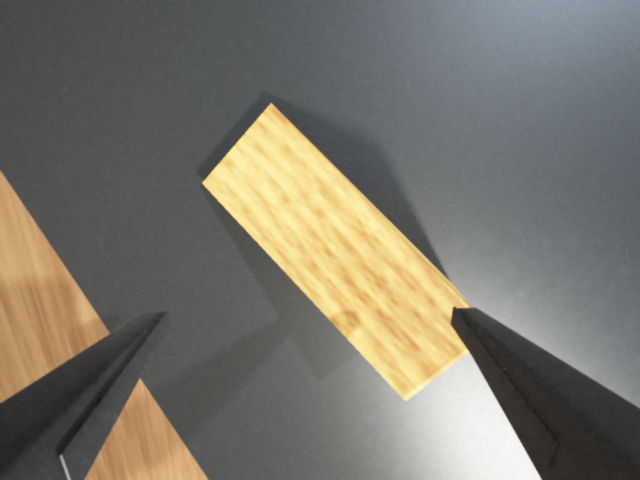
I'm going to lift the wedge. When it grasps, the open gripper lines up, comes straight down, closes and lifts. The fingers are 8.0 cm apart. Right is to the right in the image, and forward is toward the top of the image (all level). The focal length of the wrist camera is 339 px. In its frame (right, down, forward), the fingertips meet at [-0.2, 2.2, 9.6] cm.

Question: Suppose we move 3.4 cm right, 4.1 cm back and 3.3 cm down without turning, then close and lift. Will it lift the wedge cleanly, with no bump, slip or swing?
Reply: No.

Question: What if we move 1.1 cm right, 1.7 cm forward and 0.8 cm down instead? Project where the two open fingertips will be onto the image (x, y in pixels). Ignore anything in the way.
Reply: [211, 253] and [485, 250]

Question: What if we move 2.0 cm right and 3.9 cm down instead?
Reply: [260, 262] and [462, 260]

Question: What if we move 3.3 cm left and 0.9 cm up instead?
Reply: [21, 342] and [338, 337]

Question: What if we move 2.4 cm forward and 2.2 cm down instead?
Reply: [185, 214] and [434, 212]

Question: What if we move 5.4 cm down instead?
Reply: [218, 249] and [402, 247]

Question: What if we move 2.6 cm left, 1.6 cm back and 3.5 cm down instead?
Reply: [144, 306] and [348, 304]

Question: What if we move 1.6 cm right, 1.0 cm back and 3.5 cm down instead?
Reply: [249, 290] and [452, 287]
